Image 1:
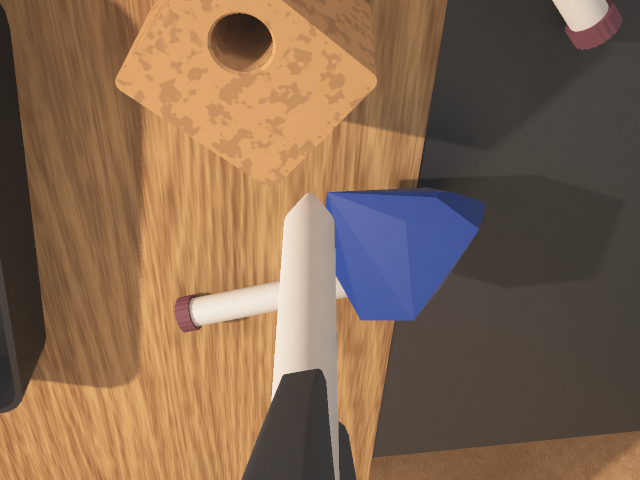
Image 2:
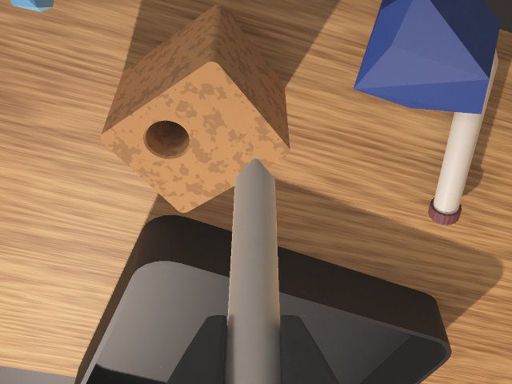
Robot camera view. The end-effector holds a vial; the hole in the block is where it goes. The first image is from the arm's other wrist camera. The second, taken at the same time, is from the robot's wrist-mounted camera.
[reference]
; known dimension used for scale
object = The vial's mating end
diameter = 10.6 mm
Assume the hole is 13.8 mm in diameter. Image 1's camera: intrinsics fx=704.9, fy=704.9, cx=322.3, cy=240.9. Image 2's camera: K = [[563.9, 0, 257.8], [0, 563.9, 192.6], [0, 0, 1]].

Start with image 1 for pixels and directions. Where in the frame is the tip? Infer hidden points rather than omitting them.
(310, 197)
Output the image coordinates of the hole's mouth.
(241, 44)
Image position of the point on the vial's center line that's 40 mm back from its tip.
(306, 333)
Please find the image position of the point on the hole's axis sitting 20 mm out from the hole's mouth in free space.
(231, 89)
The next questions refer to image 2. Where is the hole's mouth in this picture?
(167, 140)
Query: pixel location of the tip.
(255, 162)
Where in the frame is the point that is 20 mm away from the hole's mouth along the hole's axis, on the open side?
(159, 180)
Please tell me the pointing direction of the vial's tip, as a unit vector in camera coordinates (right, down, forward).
[0.00, -0.64, 0.77]
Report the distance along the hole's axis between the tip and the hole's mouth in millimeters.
23 mm
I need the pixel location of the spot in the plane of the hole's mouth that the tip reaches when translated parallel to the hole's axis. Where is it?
(254, 115)
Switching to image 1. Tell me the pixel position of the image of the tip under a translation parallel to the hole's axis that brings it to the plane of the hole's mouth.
(313, 139)
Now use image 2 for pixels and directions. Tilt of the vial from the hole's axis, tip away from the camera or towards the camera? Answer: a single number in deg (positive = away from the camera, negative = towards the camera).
1.1
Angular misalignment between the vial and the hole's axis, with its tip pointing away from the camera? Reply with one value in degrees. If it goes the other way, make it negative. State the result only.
1.1
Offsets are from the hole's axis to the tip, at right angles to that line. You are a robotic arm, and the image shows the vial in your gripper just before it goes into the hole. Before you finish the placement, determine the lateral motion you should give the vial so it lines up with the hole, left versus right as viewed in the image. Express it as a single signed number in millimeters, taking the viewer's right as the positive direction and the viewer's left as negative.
-26 mm
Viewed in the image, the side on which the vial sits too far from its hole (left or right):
Right
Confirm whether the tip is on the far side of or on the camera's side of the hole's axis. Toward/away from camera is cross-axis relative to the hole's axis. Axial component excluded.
camera's side
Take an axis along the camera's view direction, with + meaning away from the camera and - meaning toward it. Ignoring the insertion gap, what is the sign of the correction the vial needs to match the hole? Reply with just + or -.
+
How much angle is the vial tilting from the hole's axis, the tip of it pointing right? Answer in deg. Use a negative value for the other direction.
0.7
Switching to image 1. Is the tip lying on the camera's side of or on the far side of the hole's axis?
far side
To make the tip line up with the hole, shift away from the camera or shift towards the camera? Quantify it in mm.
towards, 22 mm
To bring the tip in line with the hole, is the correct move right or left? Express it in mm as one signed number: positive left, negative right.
19
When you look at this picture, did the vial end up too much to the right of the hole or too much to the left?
right
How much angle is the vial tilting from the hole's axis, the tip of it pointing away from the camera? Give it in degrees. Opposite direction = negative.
1.0
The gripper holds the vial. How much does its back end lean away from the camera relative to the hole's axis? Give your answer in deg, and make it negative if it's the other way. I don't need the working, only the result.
-1.0
